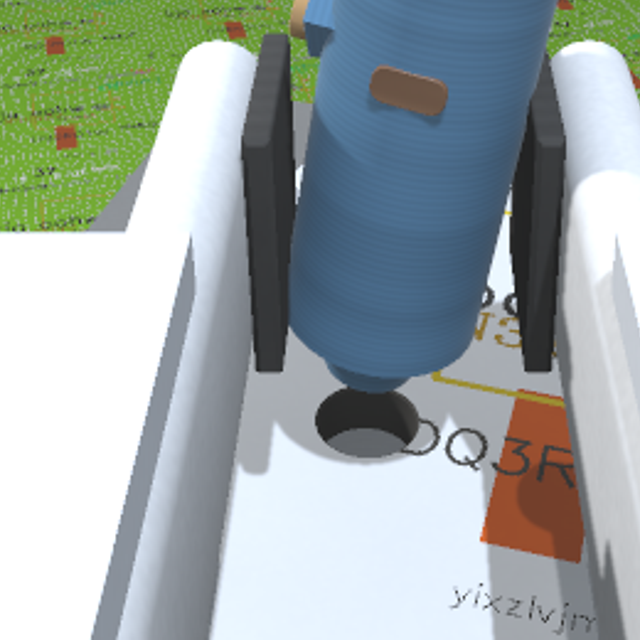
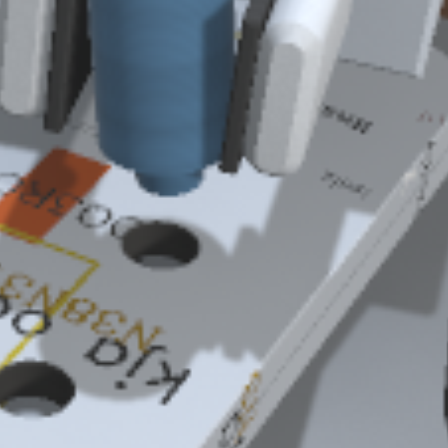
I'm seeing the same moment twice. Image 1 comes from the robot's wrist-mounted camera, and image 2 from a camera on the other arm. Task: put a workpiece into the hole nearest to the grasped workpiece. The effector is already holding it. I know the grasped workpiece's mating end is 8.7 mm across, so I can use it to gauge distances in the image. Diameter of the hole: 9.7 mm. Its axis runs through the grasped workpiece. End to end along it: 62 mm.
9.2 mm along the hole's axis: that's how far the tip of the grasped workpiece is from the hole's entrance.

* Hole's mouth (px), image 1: (367, 420)
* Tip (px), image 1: (368, 360)
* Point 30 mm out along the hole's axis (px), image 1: (378, 158)
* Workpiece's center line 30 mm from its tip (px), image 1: (424, 86)
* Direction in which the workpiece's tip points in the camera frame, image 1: [-0.17, 0.87, 0.47]
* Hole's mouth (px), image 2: (160, 244)
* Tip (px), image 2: (170, 178)
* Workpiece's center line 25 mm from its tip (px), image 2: (161, 6)
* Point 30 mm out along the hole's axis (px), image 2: (177, 50)
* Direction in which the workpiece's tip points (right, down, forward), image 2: [0.06, 0.86, 0.51]
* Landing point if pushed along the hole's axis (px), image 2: (165, 235)
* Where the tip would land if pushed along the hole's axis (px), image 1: (365, 435)
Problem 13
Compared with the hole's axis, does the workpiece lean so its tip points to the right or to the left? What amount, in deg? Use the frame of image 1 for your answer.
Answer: Left, 7°
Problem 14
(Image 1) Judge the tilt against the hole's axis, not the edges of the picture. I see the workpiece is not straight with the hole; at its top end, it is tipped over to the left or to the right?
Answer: It is tipped to the right.
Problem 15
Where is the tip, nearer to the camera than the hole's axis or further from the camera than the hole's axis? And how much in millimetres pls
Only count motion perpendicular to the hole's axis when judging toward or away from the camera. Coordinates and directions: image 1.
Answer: Nearer, 2.1 mm
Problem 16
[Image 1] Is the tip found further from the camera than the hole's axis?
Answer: No
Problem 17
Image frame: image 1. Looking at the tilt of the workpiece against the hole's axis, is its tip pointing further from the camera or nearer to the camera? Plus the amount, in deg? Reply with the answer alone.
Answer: Further, 1°
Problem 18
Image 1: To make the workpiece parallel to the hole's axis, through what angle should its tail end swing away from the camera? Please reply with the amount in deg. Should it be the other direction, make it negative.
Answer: 1
